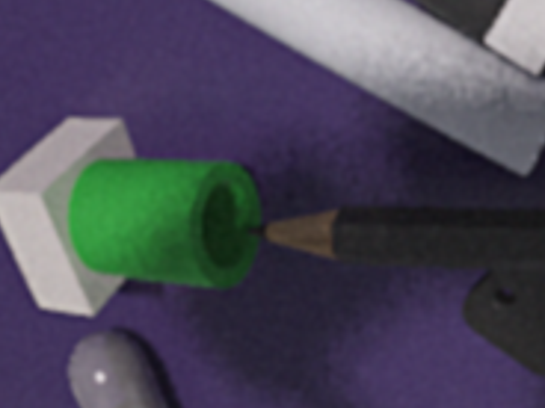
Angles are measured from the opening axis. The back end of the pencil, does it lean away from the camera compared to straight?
Yes

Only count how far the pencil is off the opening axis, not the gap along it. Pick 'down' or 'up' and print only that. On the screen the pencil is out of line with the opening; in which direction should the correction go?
up

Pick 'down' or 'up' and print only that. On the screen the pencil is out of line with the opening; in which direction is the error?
down
